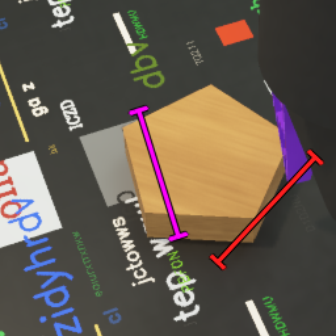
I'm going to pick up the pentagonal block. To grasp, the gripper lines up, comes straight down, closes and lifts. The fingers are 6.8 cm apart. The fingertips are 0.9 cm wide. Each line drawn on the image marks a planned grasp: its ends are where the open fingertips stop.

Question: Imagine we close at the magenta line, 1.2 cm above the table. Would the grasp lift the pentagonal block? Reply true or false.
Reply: true
